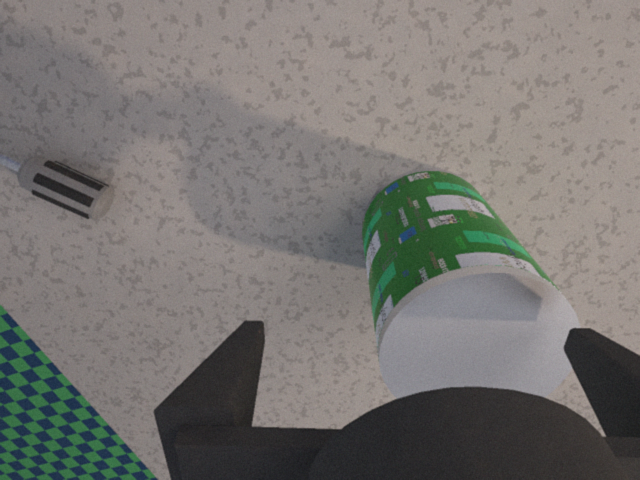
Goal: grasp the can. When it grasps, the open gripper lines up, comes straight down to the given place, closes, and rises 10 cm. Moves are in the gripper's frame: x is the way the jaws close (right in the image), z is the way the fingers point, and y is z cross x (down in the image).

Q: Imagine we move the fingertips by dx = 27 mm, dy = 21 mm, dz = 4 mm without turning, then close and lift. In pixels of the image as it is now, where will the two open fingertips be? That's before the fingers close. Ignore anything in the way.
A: (342, 370) and (621, 378)

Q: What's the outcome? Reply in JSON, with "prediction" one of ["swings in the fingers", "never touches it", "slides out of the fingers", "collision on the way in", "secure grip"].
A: {"prediction": "never touches it"}

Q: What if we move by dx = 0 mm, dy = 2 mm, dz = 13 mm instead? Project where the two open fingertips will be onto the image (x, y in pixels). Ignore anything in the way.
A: (270, 312) and (546, 318)

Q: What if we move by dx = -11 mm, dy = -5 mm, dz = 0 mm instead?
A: (231, 318) and (537, 325)

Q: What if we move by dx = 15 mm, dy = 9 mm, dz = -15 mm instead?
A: (305, 388) and (630, 397)

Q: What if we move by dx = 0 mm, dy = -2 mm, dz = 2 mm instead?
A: (264, 322) and (566, 329)

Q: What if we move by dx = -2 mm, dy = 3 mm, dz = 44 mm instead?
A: (274, 267) and (509, 272)

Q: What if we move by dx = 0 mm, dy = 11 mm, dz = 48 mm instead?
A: (281, 279) and (506, 284)

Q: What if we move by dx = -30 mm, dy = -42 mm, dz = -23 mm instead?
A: (118, 254) and (535, 262)

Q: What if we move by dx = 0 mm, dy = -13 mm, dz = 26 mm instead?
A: (272, 258) and (541, 264)
